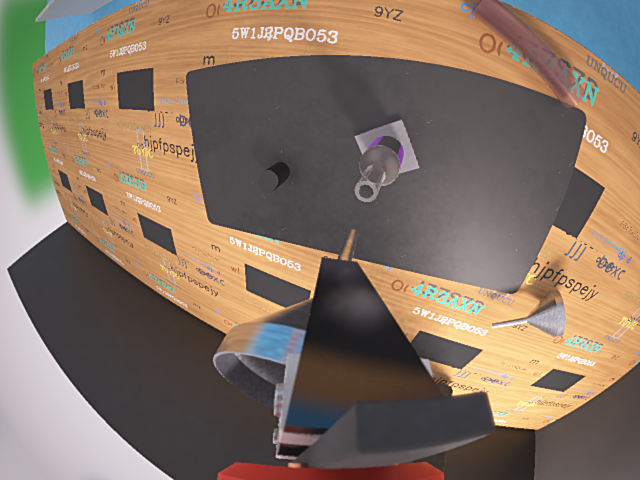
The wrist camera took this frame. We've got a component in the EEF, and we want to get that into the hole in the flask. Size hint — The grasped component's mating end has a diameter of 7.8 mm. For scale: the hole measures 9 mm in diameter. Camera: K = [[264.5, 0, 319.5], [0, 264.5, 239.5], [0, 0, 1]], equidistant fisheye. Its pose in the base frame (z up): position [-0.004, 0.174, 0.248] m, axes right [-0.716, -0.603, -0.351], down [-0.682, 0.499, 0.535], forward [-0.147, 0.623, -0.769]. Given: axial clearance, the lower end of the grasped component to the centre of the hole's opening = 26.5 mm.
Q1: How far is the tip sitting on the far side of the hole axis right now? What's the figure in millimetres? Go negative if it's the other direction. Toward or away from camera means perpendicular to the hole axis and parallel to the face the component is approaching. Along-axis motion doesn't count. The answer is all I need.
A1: 13.4

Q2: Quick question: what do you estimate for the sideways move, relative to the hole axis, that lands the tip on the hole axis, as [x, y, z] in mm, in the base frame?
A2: [8.9, -11.0, 0.0]

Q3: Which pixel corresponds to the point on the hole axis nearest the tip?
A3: (355, 211)

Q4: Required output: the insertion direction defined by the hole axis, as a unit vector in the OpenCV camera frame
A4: [0.35, -0.53, 0.77]

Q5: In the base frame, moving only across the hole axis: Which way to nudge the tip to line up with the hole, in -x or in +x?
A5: +x

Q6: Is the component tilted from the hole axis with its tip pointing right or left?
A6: Left

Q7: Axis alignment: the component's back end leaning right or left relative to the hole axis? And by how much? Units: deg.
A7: Right, 5°

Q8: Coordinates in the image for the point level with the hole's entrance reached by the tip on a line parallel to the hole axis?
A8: (363, 212)

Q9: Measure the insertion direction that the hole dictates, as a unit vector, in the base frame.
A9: [0.00, 0.00, -1.00]

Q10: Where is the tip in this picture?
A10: (353, 234)

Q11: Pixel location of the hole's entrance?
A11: (365, 191)

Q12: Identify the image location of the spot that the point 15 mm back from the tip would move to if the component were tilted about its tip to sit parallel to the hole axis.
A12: (345, 249)

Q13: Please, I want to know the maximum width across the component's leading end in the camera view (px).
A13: 11 px

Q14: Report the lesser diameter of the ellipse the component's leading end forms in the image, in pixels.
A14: 9 px
